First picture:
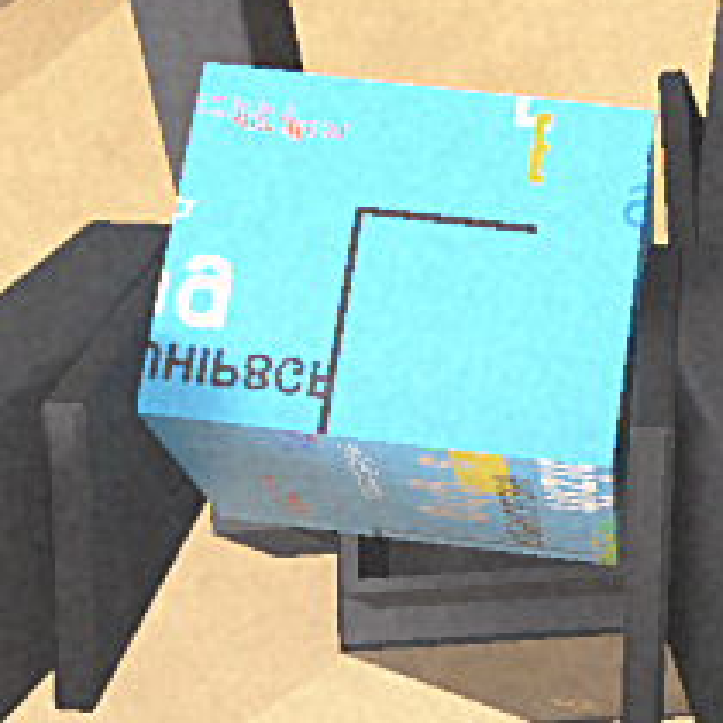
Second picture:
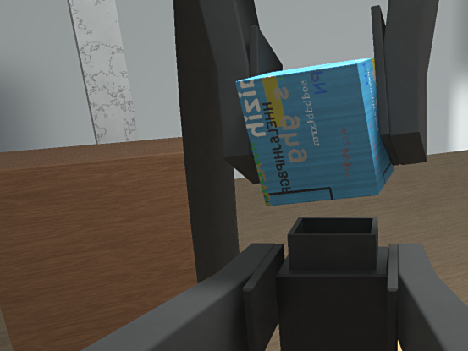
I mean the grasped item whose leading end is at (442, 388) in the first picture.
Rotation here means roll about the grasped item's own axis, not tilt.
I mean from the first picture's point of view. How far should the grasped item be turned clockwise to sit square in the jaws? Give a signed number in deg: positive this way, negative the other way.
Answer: -4

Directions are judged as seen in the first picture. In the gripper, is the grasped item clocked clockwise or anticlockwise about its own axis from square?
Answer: clockwise

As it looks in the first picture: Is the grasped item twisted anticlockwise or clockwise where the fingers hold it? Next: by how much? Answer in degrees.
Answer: 4 deg clockwise

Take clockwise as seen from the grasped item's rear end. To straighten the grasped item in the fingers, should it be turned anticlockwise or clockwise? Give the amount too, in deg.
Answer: 4 deg anticlockwise
